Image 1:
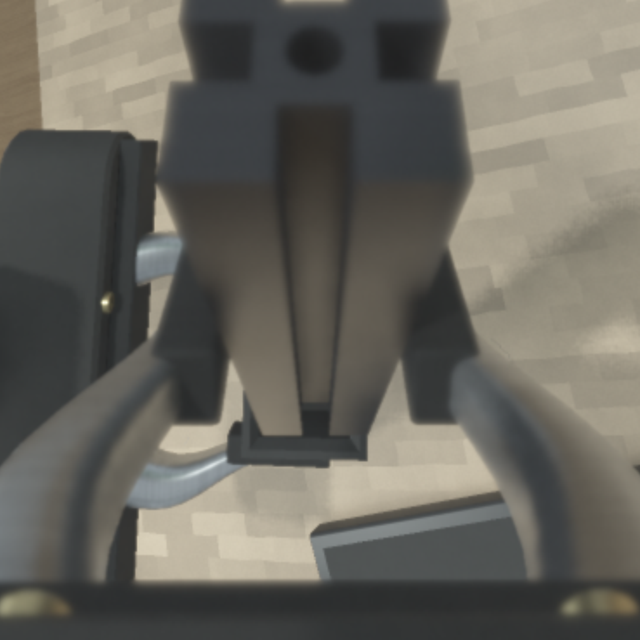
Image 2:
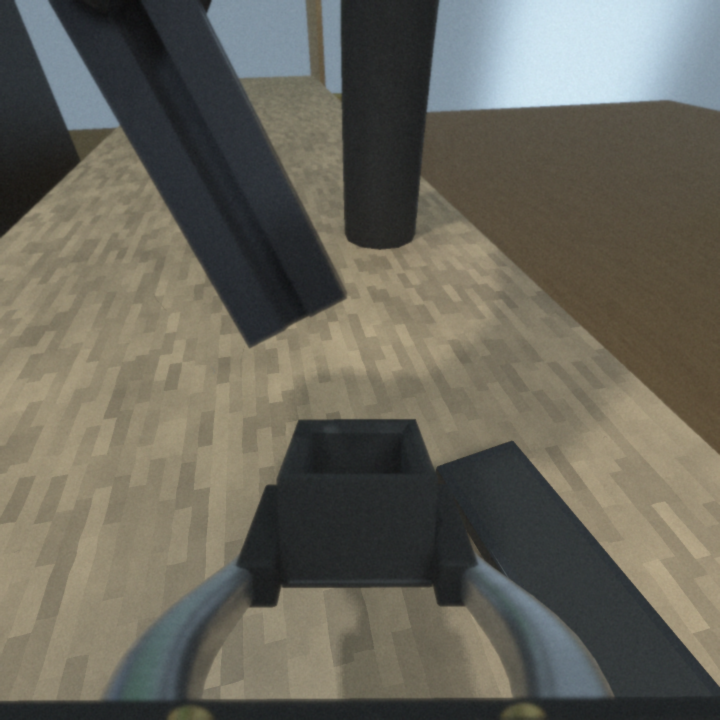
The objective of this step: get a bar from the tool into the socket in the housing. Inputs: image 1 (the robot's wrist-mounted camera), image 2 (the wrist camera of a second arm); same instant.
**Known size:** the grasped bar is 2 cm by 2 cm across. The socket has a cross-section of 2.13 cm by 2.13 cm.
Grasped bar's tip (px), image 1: (315, 377)
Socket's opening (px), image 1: (305, 391)
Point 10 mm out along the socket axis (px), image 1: (304, 406)
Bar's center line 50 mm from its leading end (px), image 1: (315, 305)
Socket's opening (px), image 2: (357, 444)
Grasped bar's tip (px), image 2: (303, 317)
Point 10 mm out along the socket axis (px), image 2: (357, 399)
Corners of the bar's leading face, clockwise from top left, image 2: (249, 348), (269, 331), (347, 292), (346, 298)
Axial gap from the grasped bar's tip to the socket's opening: 26.9 mm
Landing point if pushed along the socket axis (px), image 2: (307, 439)
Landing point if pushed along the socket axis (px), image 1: (316, 341)

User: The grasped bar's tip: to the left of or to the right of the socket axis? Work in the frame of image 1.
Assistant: Right

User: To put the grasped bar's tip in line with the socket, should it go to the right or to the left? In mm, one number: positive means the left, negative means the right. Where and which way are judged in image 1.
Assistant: 2.0

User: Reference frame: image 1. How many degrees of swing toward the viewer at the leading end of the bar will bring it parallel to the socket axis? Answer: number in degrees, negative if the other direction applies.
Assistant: 27

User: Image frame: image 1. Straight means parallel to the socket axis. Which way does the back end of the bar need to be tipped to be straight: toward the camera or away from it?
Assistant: The back end needs to be tipped away from the camera.

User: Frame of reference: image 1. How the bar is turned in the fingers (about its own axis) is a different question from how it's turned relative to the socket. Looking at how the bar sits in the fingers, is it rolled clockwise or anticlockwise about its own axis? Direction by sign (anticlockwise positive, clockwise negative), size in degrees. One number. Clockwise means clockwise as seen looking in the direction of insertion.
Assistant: 0

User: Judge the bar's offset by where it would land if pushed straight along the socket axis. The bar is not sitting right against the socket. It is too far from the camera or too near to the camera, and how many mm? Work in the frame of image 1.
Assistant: Too near to the camera, by 11.1 mm.

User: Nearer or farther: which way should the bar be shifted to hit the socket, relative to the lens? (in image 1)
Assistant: Farther
